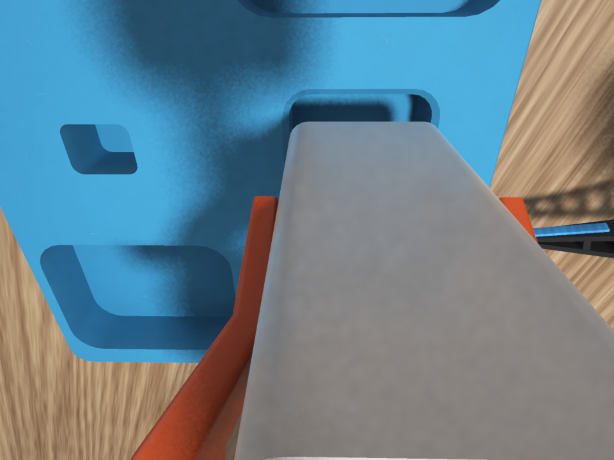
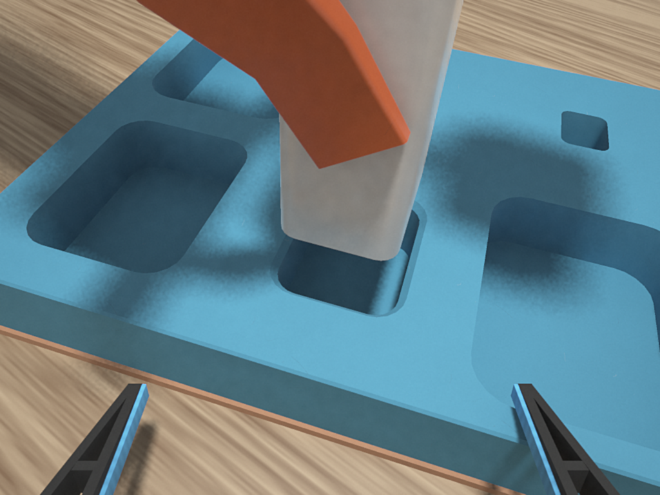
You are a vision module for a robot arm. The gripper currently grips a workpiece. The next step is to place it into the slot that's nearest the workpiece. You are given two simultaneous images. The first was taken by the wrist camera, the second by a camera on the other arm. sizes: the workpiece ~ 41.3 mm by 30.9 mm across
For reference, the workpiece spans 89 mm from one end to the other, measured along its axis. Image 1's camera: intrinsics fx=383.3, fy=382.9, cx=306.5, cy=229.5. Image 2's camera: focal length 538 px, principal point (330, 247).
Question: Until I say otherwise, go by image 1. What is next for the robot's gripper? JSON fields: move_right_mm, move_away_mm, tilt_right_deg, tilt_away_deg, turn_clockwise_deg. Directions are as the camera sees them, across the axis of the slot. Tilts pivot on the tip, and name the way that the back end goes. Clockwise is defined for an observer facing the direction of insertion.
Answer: {"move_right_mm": 0.9, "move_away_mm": -0.7, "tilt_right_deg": 0, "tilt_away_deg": 0, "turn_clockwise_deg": 0}
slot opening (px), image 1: (358, 150)
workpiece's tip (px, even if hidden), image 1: (361, 173)
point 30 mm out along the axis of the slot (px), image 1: (369, 191)
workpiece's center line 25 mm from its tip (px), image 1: (372, 216)
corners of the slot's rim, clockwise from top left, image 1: (287, 95), (437, 95), (419, 198), (290, 197)
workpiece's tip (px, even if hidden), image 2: (355, 197)
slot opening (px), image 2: (352, 240)
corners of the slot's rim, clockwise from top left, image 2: (320, 179), (424, 205), (393, 317), (269, 282)
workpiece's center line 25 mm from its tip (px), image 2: (365, 120)
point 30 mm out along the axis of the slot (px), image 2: (363, 160)
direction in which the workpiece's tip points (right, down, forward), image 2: [-0.06, 0.67, 0.74]
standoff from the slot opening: 16.3 mm
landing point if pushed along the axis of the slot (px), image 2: (350, 238)
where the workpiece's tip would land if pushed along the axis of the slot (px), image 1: (356, 153)
